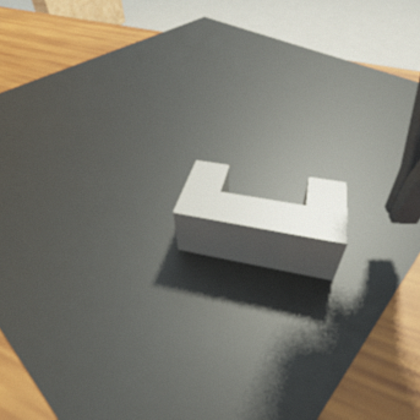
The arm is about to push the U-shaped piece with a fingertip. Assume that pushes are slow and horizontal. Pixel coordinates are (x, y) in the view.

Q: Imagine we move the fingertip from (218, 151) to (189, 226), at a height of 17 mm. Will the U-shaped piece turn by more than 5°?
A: Yes
